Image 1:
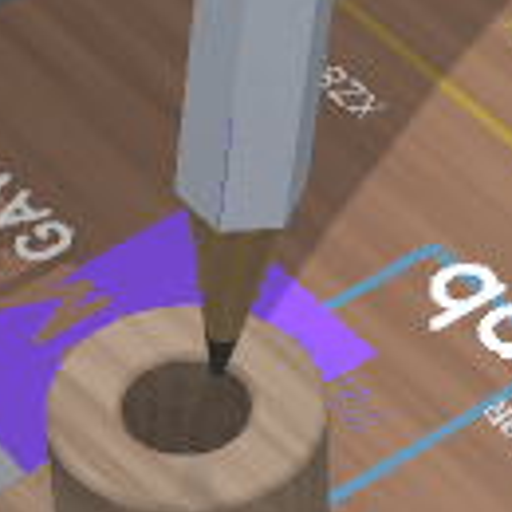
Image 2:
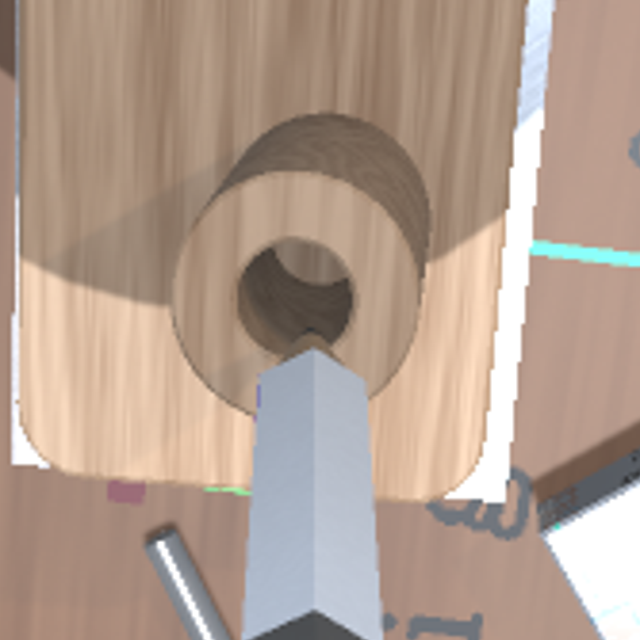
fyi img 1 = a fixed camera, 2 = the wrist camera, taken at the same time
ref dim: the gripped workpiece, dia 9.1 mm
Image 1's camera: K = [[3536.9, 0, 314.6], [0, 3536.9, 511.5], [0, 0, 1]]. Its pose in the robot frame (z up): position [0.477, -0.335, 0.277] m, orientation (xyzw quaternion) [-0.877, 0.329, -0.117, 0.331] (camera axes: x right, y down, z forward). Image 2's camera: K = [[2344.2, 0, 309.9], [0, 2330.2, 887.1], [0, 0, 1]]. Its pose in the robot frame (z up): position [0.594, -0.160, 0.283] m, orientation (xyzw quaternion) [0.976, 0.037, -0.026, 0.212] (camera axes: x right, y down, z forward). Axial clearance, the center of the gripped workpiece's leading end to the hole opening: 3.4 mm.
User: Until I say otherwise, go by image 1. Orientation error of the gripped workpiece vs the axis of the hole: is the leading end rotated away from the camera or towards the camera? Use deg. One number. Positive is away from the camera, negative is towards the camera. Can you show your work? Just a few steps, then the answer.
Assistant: Leading end at (217, 372)
30 mm back along its center line: (256, 63)
If it were straight, that would be at (201, 53)
The difference has a component of 10.3 px towards the camera
At about 10.33 px/mm, that's 10.3 / 10.33 = 1.0 mm
Its back end leans asin(1.0 / 30) = 2° that way, so its leading end points away from the camera
Answer: 2
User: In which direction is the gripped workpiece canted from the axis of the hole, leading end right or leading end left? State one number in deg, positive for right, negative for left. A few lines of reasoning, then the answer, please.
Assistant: Leading end at (217, 372)
30 mm back along its center line: (256, 63)
If it were straight, that would be at (201, 53)
The difference has a component of 53.8 px right
At about 15.45 px/mm, that's 53.8 / 15.45 = 3.5 mm
Its back end leans asin(3.5 / 30) = 7° that way, so its leading end points left
Answer: -7
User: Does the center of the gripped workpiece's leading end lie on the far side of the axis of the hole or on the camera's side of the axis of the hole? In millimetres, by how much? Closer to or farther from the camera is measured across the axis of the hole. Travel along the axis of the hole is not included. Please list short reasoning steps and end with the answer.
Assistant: Leading end at (217, 372), hole at (185, 402)
Gap along the axis ≈ 3.4 mm
Pushed straight in, it lands at (218, 405)
Its miss has a component of 3.8 px towards the camera
Scale that way ≈ 10.19 px/mm
Offset = 3.8 / 10.19 = 0.4 mm
Answer: camera's side, 0.4 mm
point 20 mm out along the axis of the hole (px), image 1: (174, 201)
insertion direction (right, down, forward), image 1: [0.01, 0.66, 0.75]
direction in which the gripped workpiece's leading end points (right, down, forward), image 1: [-0.11, 0.63, 0.77]
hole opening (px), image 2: (294, 301)
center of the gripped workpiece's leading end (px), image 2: (310, 332)
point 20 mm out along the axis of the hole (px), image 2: (274, 351)
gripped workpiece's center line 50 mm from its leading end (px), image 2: (310, 572)
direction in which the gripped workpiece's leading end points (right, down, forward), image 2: [0.00, -0.50, 0.86]
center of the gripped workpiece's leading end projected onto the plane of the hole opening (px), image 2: (313, 324)
